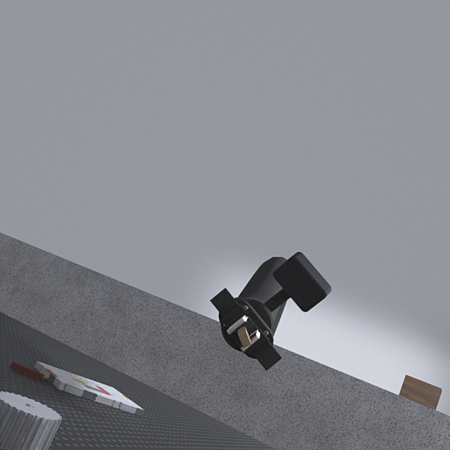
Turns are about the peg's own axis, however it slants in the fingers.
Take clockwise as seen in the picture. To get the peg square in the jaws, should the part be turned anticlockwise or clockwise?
Anticlockwise

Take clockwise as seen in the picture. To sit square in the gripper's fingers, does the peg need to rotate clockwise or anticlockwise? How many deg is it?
17 degrees anticlockwise

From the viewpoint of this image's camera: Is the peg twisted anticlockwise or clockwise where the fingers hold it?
Clockwise
